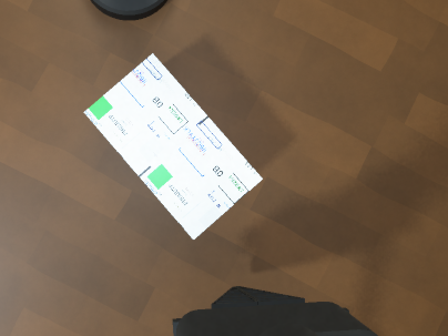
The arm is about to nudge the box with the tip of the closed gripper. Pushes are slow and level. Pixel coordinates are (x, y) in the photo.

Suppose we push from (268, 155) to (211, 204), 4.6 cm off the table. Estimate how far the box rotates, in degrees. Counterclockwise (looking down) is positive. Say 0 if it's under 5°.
-35
